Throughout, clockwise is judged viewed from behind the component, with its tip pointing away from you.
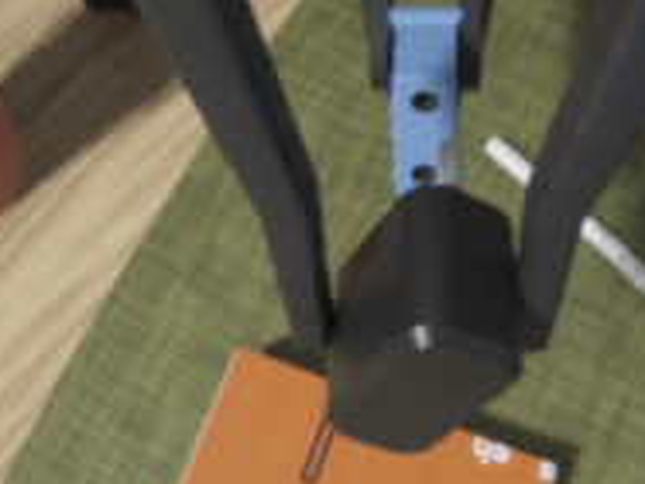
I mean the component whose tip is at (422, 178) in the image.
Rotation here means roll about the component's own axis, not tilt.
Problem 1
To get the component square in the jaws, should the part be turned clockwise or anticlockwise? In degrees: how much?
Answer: 31° anticlockwise
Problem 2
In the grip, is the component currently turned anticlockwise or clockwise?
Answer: clockwise
